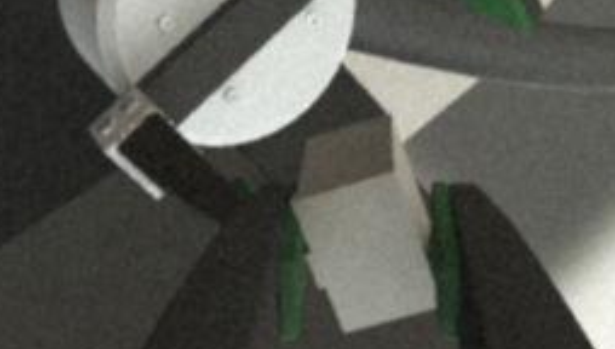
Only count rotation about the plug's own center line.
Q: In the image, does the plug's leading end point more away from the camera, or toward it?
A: Away

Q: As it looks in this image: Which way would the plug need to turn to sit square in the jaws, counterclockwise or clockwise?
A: Clockwise
